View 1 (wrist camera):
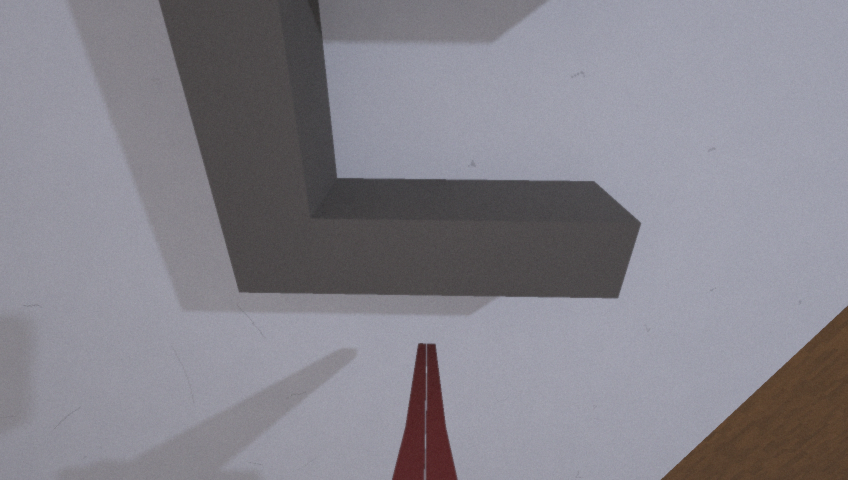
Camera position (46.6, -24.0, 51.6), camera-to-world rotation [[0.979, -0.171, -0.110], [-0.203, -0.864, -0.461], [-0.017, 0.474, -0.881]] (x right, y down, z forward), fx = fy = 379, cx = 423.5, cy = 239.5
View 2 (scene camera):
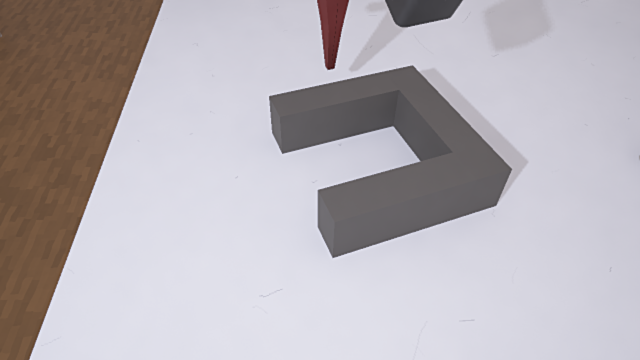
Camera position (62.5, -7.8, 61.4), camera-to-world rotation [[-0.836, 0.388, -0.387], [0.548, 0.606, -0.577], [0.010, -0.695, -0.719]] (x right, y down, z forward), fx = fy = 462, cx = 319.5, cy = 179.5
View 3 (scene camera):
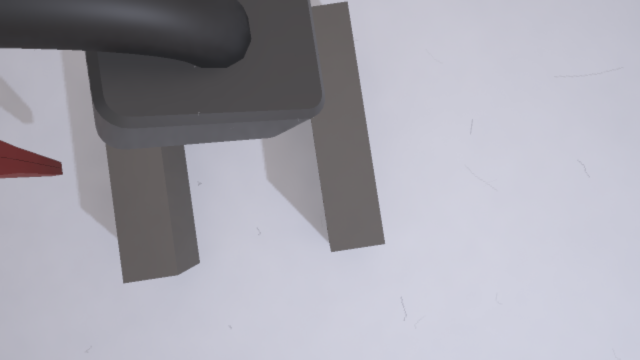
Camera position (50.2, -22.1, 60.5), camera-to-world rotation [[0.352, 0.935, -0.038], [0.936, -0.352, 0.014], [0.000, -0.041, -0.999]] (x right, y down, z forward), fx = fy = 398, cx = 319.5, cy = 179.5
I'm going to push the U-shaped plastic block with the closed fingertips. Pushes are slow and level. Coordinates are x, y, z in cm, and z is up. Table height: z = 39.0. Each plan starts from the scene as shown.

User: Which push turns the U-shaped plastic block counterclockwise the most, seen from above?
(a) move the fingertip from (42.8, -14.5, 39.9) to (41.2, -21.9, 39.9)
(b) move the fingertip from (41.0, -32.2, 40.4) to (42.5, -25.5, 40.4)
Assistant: (a)
